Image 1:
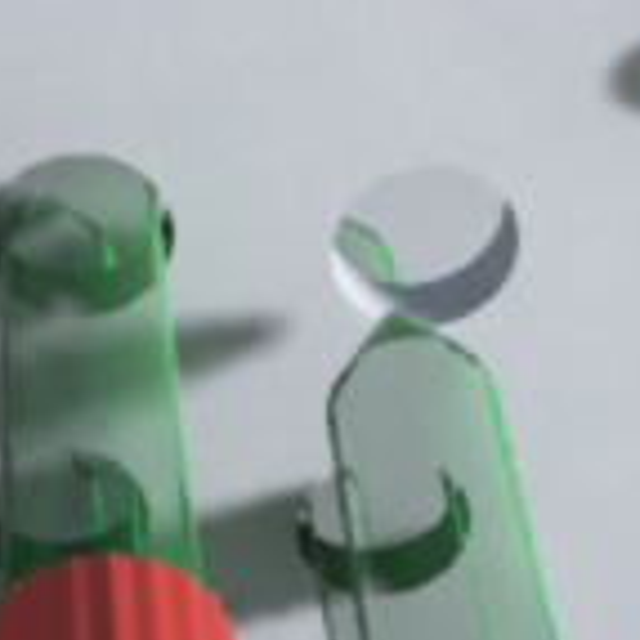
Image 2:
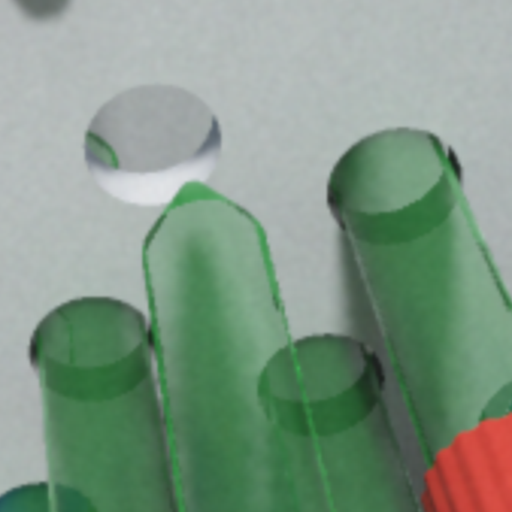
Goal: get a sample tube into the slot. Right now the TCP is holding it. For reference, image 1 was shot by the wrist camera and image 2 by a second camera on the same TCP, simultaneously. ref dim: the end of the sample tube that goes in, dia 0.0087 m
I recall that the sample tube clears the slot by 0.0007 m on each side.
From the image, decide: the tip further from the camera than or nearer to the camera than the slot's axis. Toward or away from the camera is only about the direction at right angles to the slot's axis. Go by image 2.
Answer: Further
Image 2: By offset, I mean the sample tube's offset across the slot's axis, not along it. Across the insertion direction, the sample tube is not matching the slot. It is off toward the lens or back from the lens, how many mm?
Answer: Back from the lens, 2.8 mm.
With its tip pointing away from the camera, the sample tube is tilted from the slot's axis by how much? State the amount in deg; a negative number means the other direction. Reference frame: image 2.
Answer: -1
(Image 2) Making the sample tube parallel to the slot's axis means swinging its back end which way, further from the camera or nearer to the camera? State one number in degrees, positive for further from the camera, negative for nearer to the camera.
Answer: -1
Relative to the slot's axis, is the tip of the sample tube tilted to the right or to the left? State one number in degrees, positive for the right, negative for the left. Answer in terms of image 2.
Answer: +1
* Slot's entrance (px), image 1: (425, 248)
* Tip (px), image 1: (396, 328)
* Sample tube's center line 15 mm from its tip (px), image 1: (428, 491)
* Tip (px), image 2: (193, 193)
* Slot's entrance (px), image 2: (152, 145)
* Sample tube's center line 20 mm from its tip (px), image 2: (225, 359)
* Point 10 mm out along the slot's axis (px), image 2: (166, 216)
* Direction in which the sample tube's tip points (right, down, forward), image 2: [-0.01, -0.56, 0.83]
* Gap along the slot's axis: 3.1 mm
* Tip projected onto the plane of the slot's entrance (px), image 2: (188, 171)
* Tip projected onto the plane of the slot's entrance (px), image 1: (388, 297)
